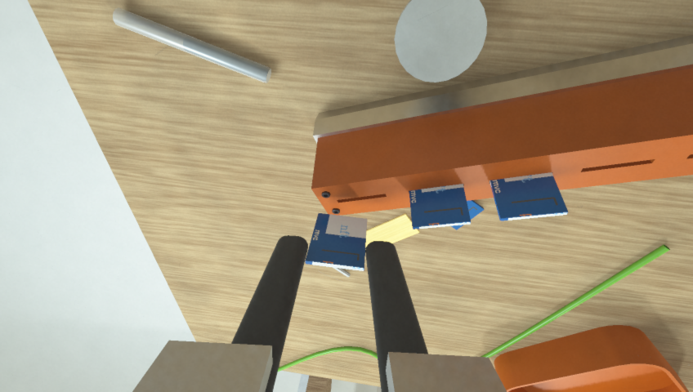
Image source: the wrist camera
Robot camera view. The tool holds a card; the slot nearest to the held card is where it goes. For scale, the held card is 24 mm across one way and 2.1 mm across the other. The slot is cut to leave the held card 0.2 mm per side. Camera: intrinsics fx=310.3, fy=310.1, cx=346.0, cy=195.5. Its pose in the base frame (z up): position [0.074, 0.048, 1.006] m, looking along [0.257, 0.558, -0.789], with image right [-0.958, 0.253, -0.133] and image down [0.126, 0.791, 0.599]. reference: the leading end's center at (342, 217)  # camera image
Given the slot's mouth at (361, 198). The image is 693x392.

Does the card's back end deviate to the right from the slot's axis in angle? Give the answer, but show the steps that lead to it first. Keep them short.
Leading end at (342, 217)
30 mm back along its center line: (335, 262)
If it were straight, that would be at (339, 276)
The difference has a component of 4.0 px to the left
At about 2.37 px/mm, that's 4.0 / 2.37 = 1.7 mm
Its back end leans asin(1.7 / 30) = 3° that way, so its leading end points to the right
Final answer: No

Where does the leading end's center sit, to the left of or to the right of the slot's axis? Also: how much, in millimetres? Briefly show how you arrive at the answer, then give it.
Leading end at (342, 217), slot at (361, 198)
Gap along the axis ≈ 8.2 mm
Pushed straight in, it lands at (343, 203)
Its miss has a component of 17.6 px to the left
Scale that way ≈ 2.01 px/mm
Offset = 17.6 / 2.01 = 8.8 mm
Final answer: Left, 8.8 mm

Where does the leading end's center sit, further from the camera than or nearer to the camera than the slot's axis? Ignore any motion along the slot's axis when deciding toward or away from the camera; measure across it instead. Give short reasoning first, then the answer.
Leading end at (342, 217), slot at (361, 198)
Gap along the axis ≈ 8.2 mm
Pushed straight in, it lands at (343, 203)
Its miss has a component of 5.4 px further from the camera
Scale that way ≈ 1.1 px/mm
Offset = 5.4 / 1.1 = 4.9 mm
Final answer: Further

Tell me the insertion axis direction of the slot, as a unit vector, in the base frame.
[0.00, -0.33, -0.94]

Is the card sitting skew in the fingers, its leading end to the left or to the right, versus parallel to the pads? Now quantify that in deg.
Right, 4°

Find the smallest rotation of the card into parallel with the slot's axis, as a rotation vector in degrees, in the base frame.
[-22, 3, -1]

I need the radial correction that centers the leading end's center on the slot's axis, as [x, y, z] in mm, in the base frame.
[-9.8, -2.1, 0.7]

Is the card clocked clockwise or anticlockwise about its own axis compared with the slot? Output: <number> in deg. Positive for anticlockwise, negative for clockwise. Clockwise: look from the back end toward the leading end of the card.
-19

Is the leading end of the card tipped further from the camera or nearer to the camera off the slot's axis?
Further

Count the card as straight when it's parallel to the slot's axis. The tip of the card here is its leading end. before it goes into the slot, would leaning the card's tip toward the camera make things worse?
no
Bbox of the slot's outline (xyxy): [336, 193, 386, 202]
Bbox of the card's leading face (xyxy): [318, 212, 367, 221]
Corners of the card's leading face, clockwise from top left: (318, 212), (367, 218), (366, 221), (318, 216)
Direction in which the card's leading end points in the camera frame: [0.09, -0.56, 0.82]
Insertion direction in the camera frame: [0.04, -0.83, 0.56]
